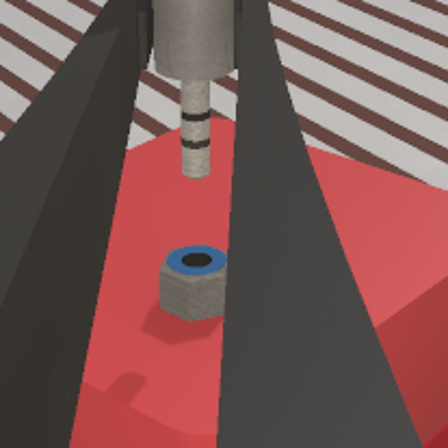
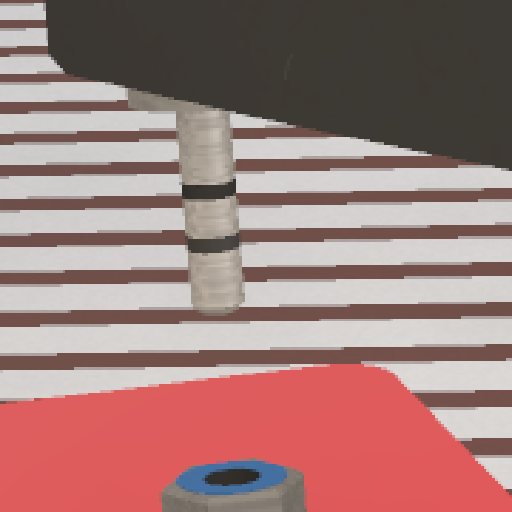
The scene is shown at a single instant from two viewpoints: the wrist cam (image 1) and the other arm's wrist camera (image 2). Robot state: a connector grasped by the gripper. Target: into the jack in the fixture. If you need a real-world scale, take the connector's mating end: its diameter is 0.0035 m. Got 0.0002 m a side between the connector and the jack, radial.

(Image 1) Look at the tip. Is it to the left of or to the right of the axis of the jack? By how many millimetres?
0.1 mm right

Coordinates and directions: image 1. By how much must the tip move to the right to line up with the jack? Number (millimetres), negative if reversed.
-0.1

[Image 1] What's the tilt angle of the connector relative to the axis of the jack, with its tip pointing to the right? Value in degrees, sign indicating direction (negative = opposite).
-0.1
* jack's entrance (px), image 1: (196, 260)
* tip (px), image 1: (196, 174)
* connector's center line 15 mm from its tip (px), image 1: (194, 58)
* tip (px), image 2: (218, 310)
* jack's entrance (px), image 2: (232, 477)
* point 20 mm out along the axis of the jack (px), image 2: (208, 183)
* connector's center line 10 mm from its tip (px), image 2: (206, 160)
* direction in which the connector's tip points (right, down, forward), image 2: [0.07, 0.96, 0.28]
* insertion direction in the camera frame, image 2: [0.07, 0.96, 0.28]
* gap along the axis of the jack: 11.5 mm
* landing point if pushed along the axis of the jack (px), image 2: (231, 477)
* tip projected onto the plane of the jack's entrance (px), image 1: (197, 260)
